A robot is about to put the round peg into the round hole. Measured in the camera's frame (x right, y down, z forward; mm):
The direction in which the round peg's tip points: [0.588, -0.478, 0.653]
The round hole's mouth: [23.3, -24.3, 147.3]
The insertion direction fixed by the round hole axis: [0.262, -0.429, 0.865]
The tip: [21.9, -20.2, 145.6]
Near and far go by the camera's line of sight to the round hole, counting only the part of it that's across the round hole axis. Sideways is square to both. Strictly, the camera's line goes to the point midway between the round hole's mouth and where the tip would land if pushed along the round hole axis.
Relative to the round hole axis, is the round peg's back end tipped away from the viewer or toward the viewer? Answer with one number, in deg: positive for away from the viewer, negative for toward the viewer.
+15

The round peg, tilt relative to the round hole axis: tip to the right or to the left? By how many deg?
right, 17°

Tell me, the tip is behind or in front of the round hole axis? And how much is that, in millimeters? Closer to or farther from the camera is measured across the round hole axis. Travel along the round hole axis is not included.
behind, 3 mm
